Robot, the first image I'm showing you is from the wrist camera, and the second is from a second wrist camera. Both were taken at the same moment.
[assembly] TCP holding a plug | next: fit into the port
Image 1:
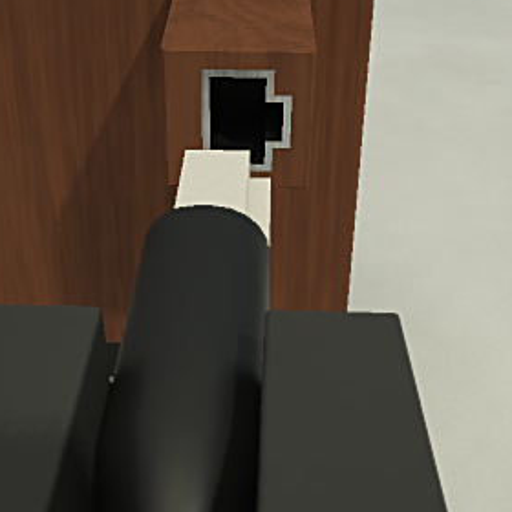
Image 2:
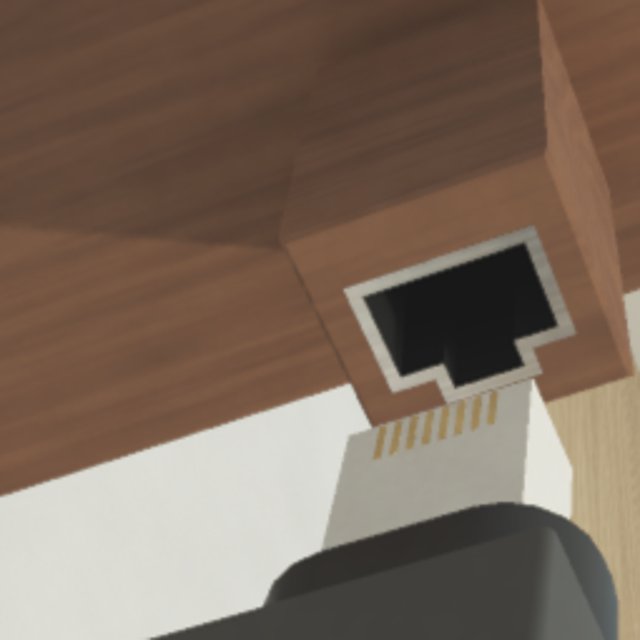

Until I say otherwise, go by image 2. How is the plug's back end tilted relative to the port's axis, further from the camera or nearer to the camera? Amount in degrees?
0 degrees

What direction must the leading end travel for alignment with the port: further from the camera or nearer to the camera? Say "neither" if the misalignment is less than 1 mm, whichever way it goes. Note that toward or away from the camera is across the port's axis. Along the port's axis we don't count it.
further

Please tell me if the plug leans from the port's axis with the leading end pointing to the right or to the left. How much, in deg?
right, 3 degrees

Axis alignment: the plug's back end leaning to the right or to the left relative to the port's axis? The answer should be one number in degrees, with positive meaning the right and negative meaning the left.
-3

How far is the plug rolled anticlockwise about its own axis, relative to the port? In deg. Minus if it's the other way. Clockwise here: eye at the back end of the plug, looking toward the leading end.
1
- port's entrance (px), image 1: [237, 121]
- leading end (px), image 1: [219, 196]
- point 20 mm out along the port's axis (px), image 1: [233, 202]
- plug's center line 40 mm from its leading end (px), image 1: [181, 501]
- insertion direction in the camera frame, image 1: [0.02, -0.52, 0.85]
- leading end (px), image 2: [460, 450]
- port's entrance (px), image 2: [461, 311]
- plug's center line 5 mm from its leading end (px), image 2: [454, 498]
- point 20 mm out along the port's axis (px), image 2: [456, 473]
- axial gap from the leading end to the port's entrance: 20.1 mm
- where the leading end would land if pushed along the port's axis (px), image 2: [464, 288]
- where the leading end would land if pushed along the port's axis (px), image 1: [225, 115]

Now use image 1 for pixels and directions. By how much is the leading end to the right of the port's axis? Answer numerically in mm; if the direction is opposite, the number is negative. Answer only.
-1.6

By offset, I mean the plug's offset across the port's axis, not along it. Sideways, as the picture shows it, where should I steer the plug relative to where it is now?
Further right

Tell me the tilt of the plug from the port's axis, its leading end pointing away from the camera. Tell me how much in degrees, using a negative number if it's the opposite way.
-3

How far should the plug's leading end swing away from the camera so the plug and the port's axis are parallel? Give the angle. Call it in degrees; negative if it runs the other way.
3
